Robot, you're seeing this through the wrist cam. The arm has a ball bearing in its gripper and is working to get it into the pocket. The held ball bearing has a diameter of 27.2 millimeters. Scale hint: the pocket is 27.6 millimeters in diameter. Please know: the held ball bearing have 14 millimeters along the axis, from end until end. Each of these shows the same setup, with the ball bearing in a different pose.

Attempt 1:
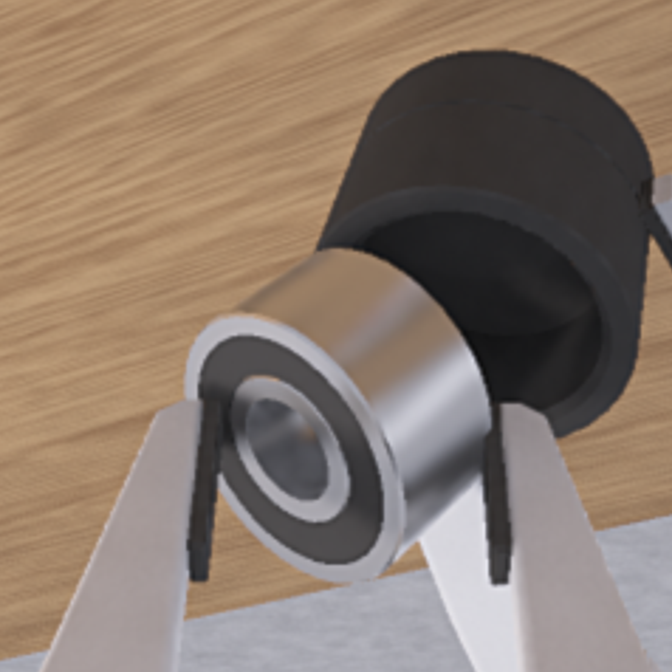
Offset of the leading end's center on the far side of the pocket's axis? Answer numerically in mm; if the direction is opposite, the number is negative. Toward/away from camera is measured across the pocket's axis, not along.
1.7
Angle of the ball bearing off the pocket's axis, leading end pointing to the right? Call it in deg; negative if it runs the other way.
26
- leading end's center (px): (378, 376)
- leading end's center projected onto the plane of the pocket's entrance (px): (396, 315)

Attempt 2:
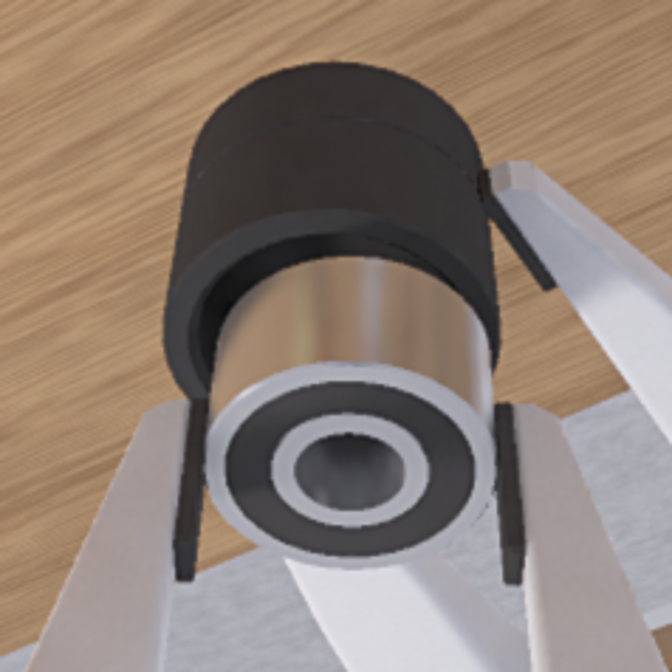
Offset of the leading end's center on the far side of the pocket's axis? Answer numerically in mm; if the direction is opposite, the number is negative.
-1.5
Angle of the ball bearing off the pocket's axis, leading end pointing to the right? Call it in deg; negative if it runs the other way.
1
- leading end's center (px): (353, 361)
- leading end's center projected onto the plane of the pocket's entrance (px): (353, 333)

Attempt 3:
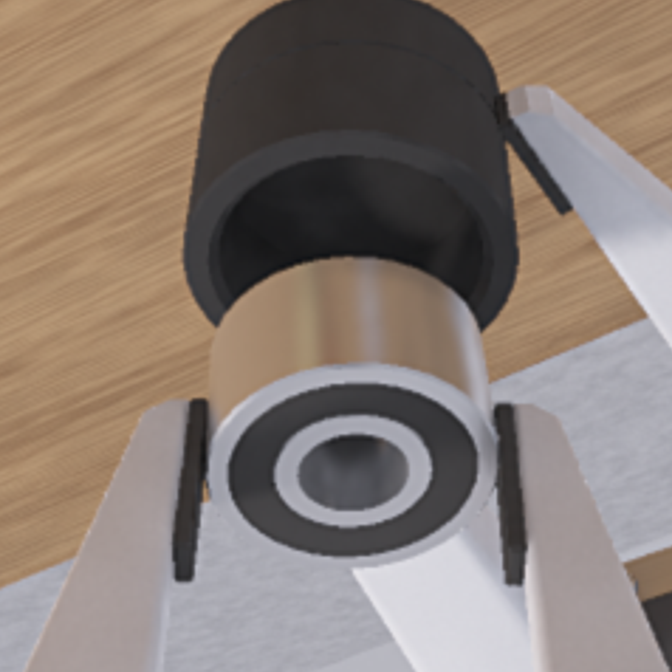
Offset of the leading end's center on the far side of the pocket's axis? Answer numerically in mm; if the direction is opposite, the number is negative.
4.3
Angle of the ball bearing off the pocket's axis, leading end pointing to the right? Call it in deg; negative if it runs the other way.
-3
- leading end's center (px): (346, 361)
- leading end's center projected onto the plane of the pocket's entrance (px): (347, 294)

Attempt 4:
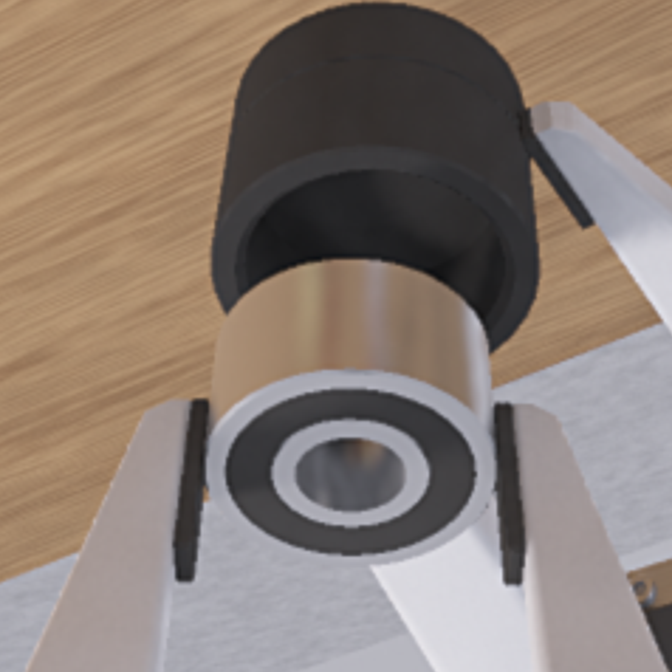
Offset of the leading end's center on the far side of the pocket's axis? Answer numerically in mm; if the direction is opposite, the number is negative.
1.0
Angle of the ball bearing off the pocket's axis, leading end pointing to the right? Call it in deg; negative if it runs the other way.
-1
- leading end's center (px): (352, 360)
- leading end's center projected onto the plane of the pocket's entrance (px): (355, 281)

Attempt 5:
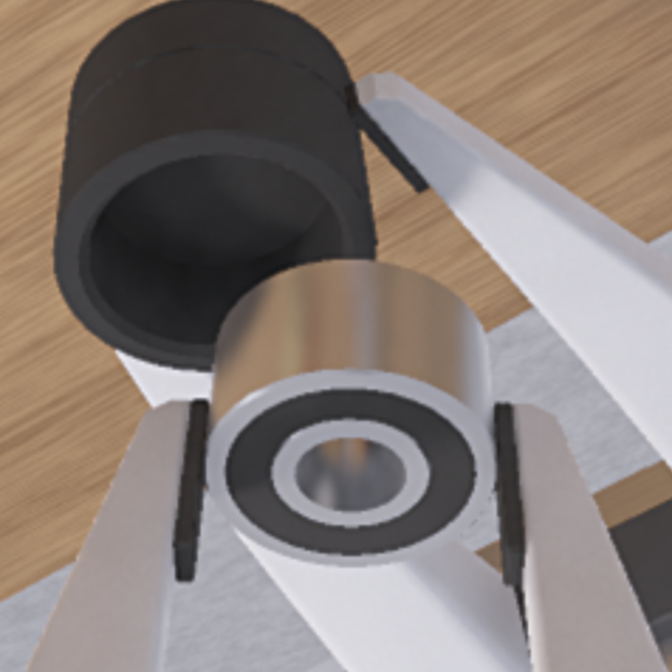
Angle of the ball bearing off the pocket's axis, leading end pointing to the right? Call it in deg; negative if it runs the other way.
6
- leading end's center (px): (352, 360)
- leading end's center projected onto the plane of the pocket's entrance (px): (338, 251)

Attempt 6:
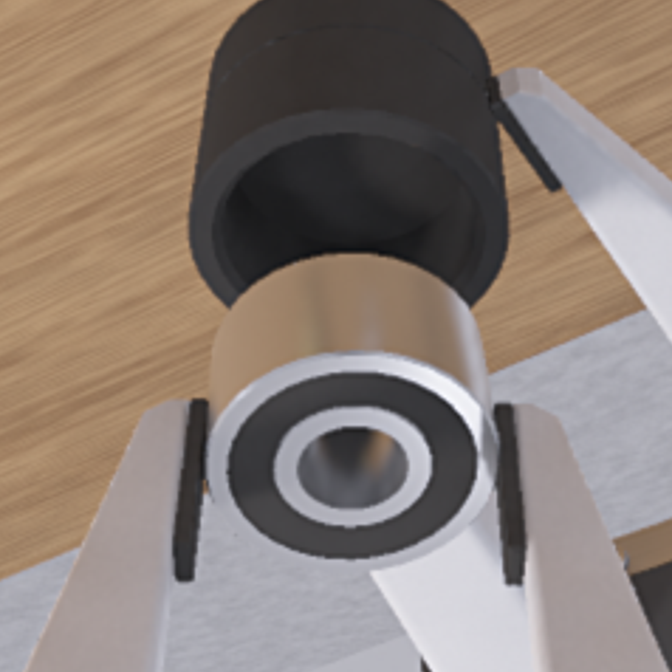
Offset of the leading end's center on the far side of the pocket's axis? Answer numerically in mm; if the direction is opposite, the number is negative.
2.3
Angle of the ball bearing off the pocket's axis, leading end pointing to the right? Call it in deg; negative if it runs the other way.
-3
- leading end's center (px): (347, 363)
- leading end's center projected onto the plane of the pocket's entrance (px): (349, 254)

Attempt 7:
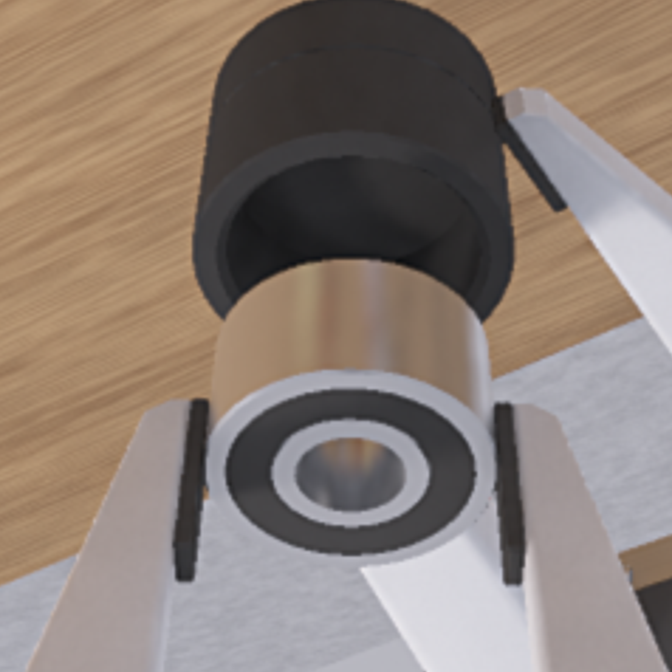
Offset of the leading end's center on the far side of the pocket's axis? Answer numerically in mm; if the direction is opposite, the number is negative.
0.0
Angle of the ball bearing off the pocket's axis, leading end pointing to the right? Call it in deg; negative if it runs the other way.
0
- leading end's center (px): (352, 360)
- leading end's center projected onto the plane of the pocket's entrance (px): (353, 260)

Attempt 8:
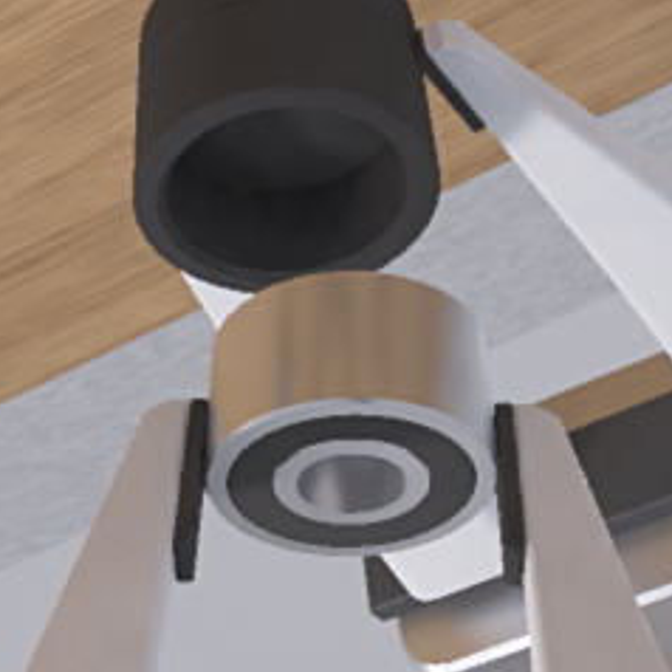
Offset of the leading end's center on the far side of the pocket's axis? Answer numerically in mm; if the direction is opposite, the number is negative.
-3.3
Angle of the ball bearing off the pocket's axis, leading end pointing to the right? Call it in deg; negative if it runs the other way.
4
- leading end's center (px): (349, 355)
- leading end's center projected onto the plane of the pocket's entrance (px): (332, 175)
